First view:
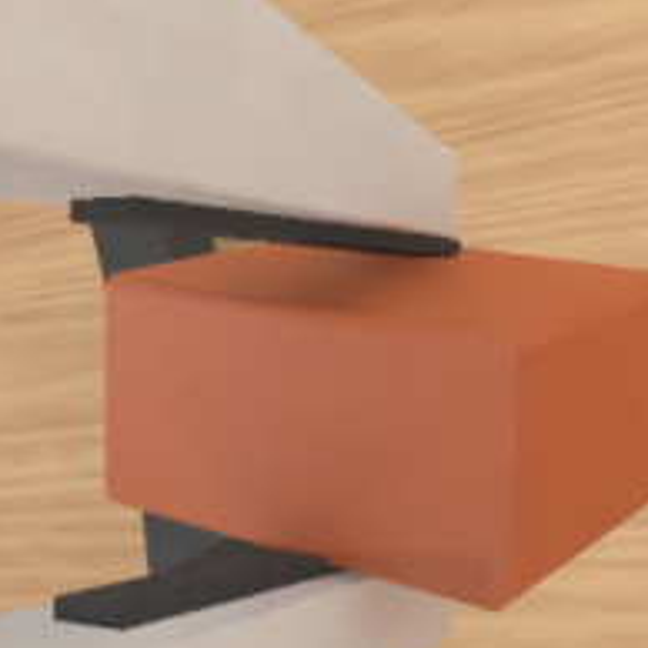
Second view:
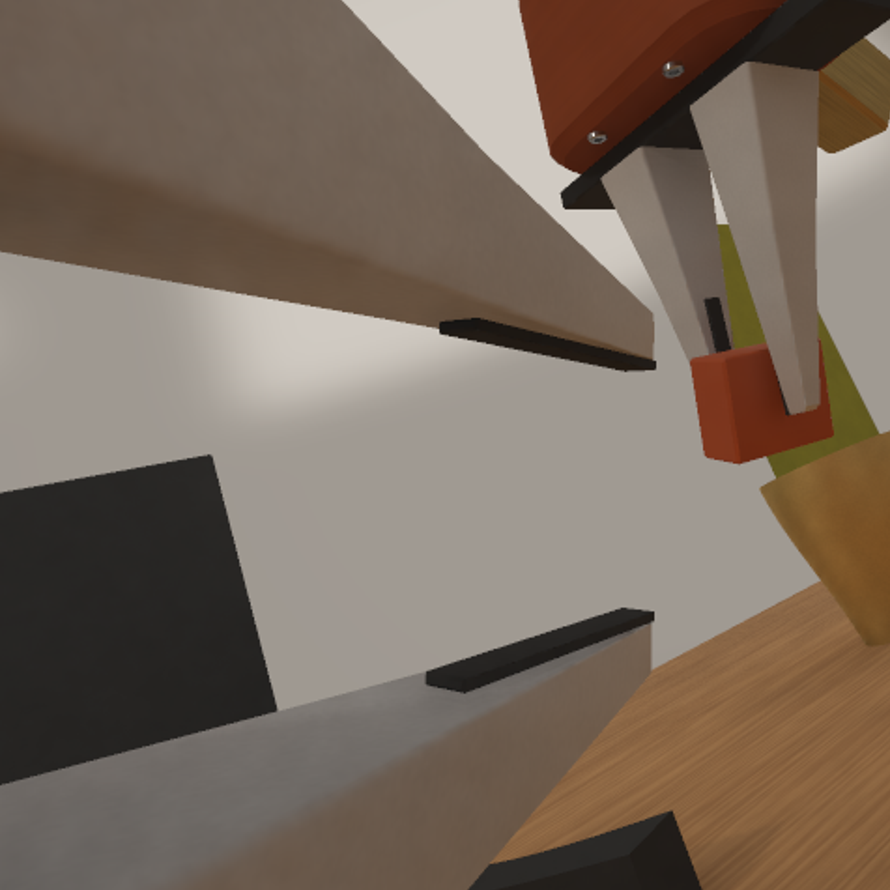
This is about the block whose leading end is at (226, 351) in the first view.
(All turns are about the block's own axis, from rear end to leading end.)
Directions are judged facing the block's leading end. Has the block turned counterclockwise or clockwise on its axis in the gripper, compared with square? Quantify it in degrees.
clockwise, 11 degrees
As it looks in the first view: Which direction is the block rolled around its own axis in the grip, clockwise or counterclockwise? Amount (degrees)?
counterclockwise, 11 degrees
